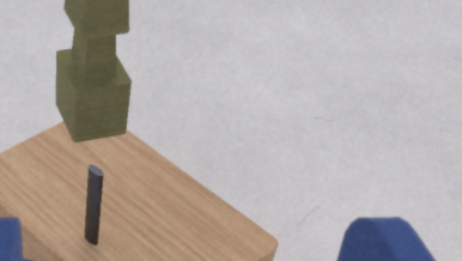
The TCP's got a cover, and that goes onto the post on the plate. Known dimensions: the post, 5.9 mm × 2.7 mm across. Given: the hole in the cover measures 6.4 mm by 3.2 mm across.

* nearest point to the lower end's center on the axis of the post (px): (100, 113)
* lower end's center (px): (90, 118)
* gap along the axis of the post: 20.3 mm
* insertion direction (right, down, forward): [-0.04, 0.66, 0.75]
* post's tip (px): (96, 170)
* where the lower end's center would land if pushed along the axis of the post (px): (86, 175)

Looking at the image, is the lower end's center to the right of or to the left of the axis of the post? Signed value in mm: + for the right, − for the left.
-2.5

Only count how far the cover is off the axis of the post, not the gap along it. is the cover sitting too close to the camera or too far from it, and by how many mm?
too close to the camera, 2.3 mm

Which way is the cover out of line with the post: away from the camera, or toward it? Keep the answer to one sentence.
It is out of line toward the camera.
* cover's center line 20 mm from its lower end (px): (94, 52)
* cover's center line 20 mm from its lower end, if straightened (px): (94, 52)

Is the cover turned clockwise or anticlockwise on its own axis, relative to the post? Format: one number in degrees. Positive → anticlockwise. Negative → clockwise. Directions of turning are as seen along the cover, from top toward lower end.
-24

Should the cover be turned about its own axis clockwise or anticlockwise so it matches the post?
anticlockwise

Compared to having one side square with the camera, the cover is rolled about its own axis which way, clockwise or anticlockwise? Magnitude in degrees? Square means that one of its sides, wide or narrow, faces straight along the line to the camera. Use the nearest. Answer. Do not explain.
anticlockwise, 20°
